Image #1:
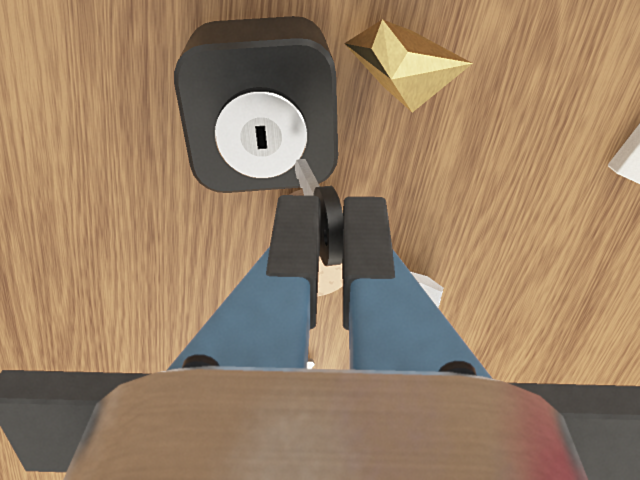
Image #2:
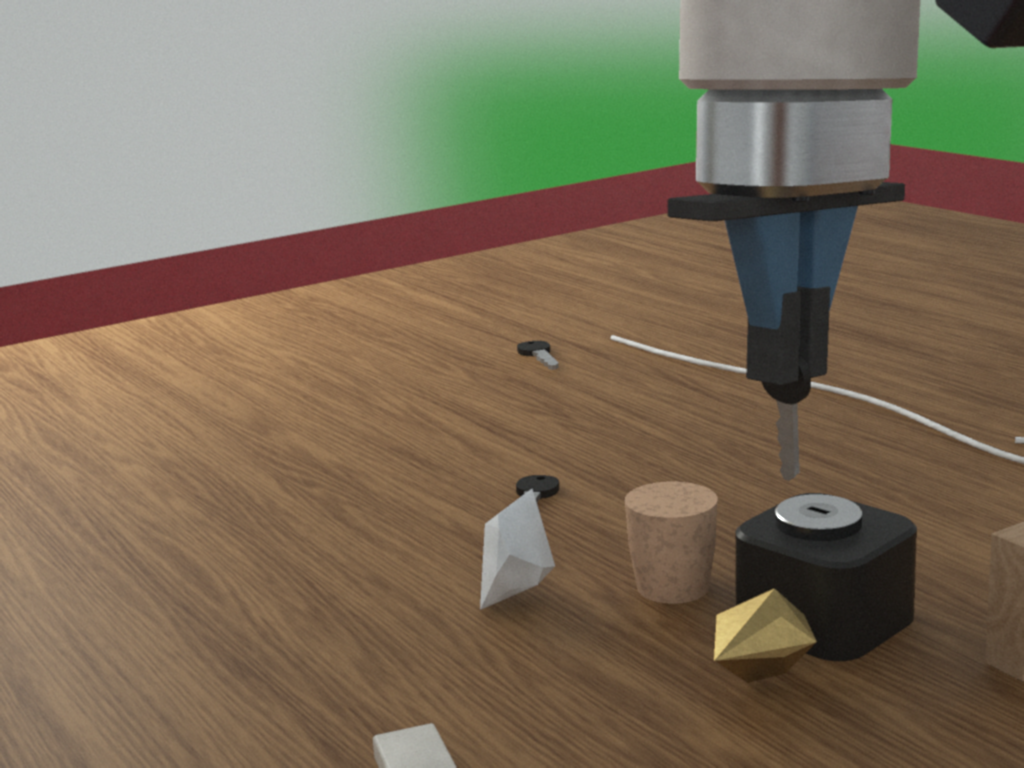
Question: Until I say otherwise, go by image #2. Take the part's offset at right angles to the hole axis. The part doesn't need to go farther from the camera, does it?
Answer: Yes, it does.

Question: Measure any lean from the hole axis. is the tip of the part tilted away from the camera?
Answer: yes

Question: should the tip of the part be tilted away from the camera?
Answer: no

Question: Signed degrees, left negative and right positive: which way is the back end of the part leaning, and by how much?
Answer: -1.8°

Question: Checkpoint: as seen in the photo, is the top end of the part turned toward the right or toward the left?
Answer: left

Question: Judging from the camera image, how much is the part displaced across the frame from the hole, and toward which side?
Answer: 10.1 mm toward the left

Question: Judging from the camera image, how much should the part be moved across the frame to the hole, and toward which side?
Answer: 10.1 mm toward the right
